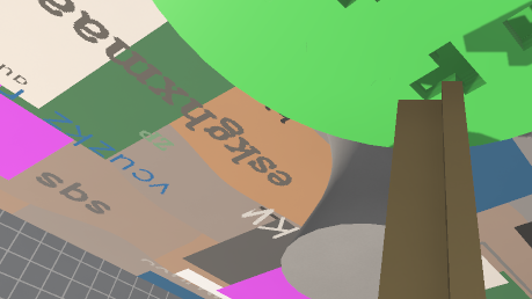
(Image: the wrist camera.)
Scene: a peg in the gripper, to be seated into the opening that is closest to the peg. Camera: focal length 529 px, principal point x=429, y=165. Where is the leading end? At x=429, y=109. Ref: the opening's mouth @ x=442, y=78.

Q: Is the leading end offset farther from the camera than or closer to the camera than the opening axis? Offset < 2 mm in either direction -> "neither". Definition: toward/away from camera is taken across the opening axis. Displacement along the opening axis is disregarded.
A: Closer

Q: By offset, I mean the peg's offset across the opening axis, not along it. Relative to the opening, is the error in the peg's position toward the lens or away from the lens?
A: Toward the lens

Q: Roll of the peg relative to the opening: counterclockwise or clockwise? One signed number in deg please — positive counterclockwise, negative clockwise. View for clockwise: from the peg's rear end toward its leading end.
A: -37.2

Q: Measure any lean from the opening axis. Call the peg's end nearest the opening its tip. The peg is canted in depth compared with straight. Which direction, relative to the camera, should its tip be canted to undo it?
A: Toward the camera

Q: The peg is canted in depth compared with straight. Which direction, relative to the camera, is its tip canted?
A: Away from the camera

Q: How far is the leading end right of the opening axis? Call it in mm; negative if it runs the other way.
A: -4.1

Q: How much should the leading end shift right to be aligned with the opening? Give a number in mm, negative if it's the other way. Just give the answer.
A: +4.1

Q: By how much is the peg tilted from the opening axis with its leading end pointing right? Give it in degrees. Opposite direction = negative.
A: -0.3
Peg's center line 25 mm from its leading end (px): x=429, y=157
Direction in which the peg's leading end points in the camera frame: [0.00, -0.58, 0.81]
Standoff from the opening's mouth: 21.9 mm
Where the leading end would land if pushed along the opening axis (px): x=429, y=63
